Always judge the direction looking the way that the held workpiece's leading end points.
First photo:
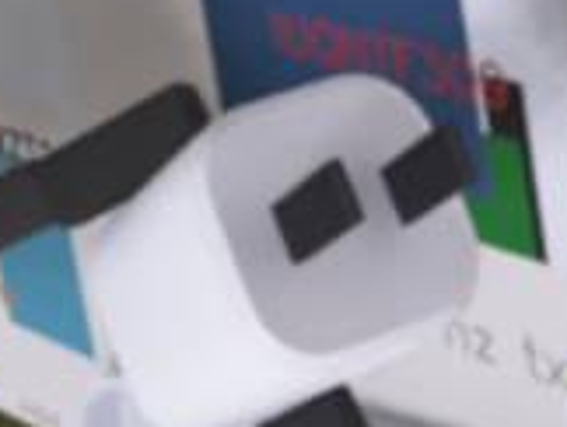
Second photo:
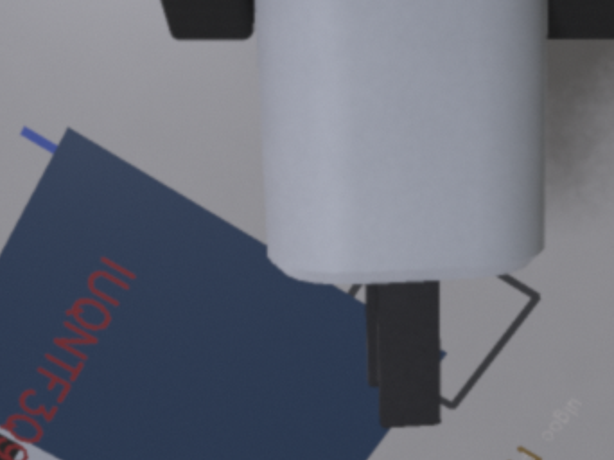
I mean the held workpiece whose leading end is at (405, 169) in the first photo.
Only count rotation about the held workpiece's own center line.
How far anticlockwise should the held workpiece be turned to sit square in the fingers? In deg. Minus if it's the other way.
-7
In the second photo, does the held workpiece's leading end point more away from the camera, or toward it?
away
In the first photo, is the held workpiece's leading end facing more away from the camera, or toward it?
toward
